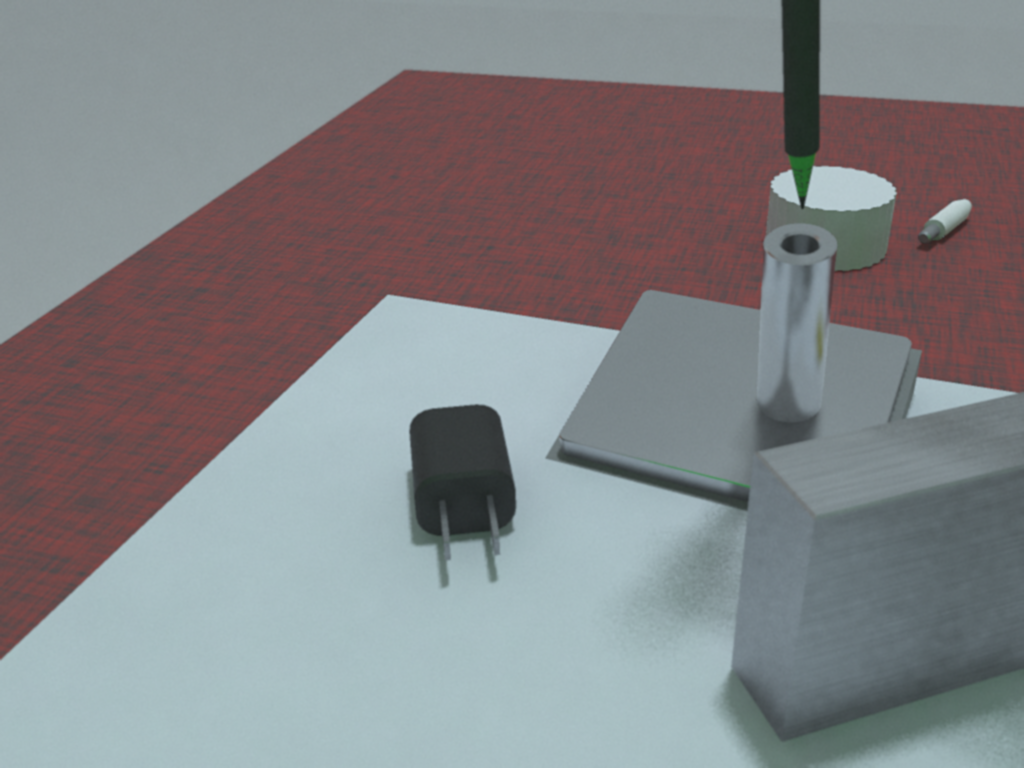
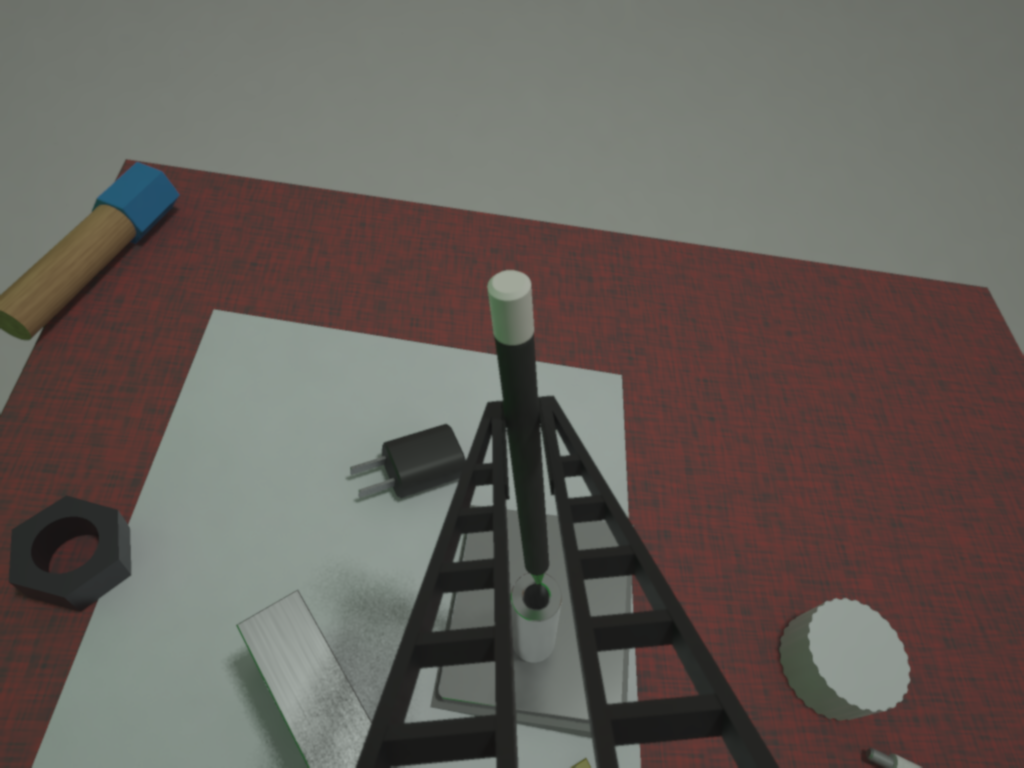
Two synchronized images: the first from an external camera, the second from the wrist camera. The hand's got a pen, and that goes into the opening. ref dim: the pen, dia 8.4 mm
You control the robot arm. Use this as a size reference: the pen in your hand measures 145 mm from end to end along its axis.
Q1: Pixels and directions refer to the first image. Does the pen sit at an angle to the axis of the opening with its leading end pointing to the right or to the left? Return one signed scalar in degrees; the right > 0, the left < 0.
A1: 4

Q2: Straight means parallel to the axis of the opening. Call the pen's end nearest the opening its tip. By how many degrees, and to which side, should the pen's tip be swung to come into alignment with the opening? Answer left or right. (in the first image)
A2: 4 degrees, left

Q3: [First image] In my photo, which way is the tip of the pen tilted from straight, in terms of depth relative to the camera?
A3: Away from the camera

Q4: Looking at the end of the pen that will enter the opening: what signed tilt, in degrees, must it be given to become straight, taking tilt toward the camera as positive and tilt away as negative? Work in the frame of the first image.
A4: 3°

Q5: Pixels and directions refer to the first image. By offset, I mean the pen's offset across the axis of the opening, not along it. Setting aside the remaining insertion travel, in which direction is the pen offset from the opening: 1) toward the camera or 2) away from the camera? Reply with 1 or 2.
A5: 2

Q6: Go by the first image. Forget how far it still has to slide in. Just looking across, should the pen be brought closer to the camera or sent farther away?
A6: closer
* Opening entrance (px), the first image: [800, 242]
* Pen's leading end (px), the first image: [802, 208]
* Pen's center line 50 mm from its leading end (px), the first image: [800, 28]
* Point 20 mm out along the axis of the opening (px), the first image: [804, 177]
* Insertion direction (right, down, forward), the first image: [0.12, 0.74, 0.66]
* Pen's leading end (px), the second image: [539, 585]
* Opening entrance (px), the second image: [536, 595]
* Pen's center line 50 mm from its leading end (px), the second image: [532, 518]
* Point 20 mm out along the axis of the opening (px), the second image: [537, 576]
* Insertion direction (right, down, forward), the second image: [0.01, 0.59, 0.81]
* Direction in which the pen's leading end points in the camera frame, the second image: [0.07, 0.63, 0.77]
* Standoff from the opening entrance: 10.3 mm
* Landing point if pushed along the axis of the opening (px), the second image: [538, 595]
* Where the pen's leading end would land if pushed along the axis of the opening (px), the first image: [800, 241]

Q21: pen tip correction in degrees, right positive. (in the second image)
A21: -4
